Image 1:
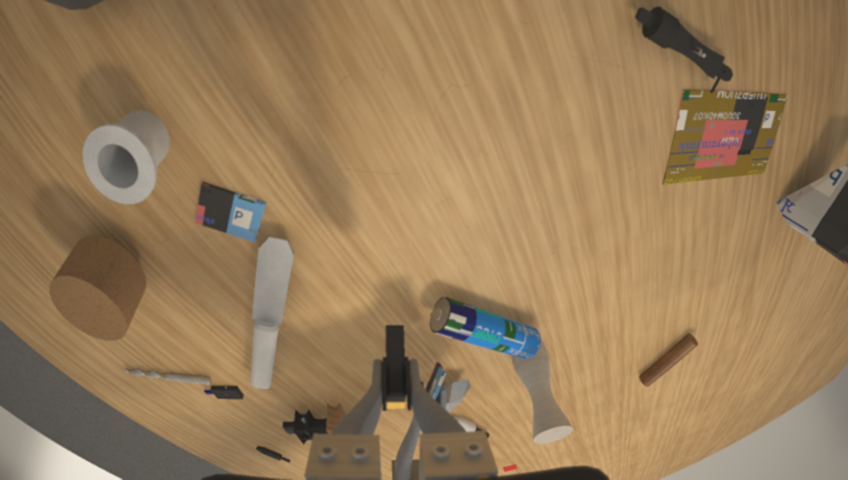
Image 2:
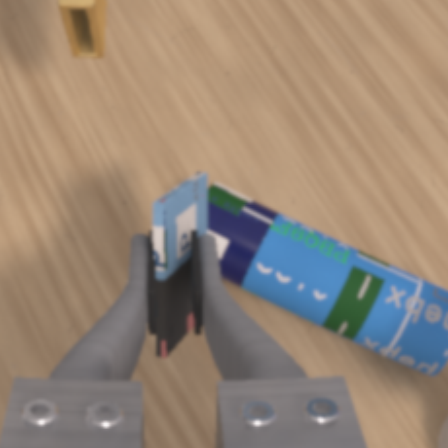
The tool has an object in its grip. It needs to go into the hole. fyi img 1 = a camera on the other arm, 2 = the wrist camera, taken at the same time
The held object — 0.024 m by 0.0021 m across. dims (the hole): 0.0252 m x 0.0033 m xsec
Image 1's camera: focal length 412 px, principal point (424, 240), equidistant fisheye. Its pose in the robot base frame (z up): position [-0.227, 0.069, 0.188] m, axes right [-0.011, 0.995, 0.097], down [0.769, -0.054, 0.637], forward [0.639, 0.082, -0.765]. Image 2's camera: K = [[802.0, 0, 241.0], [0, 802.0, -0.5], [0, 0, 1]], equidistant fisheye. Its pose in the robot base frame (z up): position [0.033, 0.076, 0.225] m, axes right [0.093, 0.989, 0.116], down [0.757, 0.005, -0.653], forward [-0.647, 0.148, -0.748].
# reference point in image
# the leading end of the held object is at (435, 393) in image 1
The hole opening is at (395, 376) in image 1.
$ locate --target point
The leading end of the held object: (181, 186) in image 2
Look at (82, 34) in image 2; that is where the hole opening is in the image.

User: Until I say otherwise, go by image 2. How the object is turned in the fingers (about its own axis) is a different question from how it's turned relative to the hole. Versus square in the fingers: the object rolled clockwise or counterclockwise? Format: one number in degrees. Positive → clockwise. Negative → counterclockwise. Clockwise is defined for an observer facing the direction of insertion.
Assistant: -22

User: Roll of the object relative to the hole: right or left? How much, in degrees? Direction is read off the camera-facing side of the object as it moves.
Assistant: left, 22 degrees

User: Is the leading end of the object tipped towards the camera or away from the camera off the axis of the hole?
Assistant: towards
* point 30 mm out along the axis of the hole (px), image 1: (394, 391)
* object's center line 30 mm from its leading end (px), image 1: (430, 381)
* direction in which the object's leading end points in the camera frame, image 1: [0.07, -0.13, -0.99]
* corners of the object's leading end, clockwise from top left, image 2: (152, 201), (197, 171), (207, 172), (163, 202)
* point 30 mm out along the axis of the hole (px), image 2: (76, 174)
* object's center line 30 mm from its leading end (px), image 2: (183, 324)
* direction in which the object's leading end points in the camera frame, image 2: [0.01, -1.00, -0.04]
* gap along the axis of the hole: 32.1 mm
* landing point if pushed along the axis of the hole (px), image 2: (181, 33)
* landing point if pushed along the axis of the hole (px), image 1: (442, 377)
